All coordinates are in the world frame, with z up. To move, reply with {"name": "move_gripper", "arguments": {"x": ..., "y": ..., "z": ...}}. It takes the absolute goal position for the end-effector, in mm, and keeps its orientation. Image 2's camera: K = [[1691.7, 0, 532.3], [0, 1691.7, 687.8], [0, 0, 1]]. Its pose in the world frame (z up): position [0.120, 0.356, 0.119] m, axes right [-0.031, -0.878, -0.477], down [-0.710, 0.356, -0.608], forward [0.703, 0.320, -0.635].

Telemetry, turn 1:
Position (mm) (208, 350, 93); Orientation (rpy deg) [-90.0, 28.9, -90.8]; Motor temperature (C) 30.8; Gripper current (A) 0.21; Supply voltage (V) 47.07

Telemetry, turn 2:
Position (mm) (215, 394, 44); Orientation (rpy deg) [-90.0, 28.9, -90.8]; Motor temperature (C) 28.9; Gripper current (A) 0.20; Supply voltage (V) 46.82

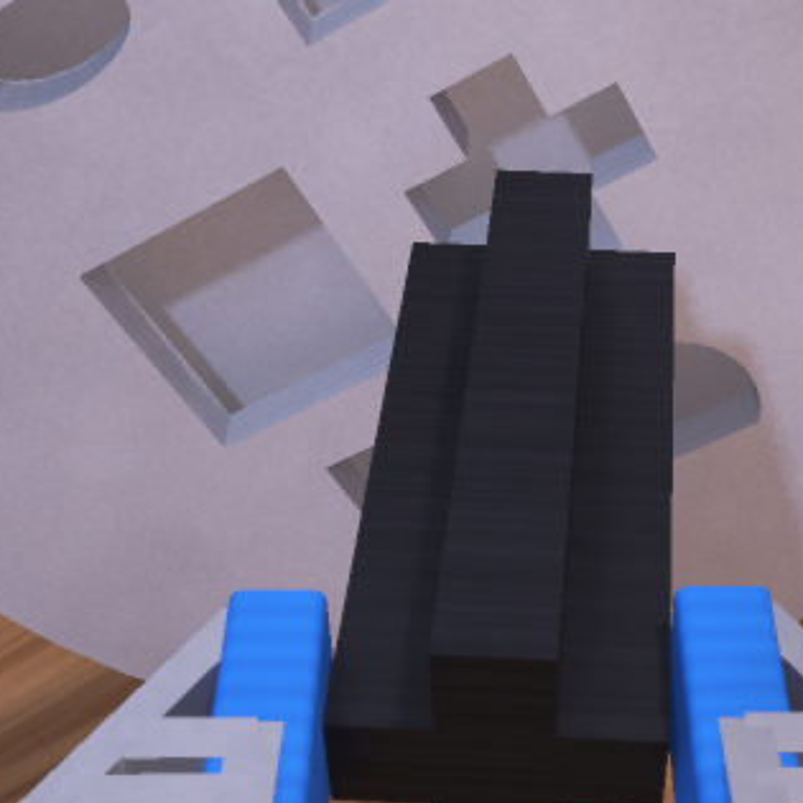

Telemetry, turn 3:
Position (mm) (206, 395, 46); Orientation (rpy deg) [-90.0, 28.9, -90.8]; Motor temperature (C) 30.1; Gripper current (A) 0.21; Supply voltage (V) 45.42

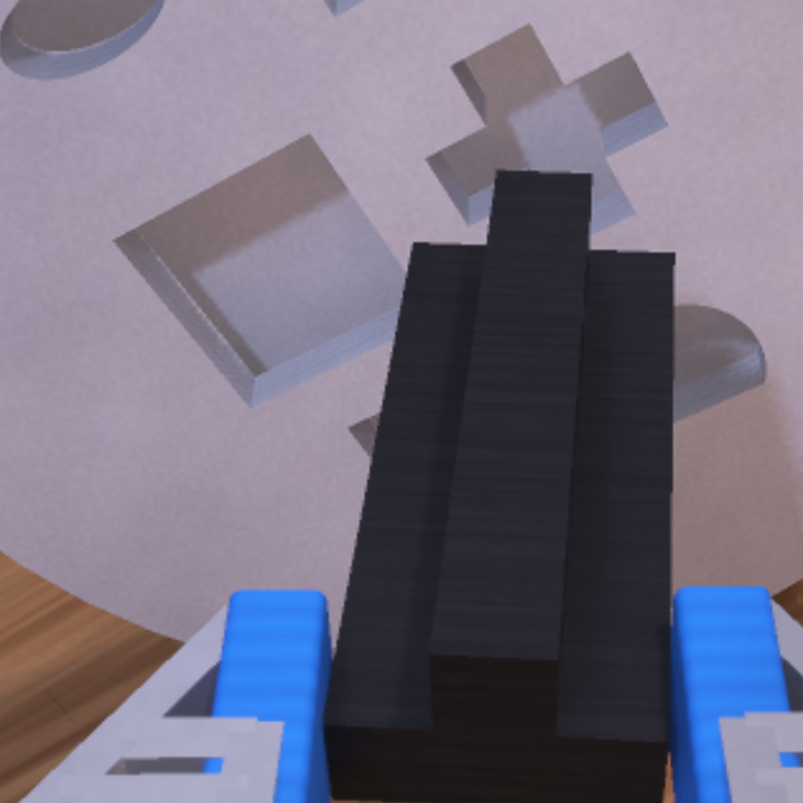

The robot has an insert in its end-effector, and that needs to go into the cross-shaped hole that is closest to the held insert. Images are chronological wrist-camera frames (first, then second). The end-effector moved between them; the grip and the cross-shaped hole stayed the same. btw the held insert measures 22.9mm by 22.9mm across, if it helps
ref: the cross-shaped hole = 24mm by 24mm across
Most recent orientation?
[-90.0, 28.9, -90.8]
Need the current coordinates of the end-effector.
(206, 395, 46)
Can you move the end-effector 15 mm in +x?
{"name": "move_gripper", "arguments": {"x": 221, "y": 395, "z": 46}}
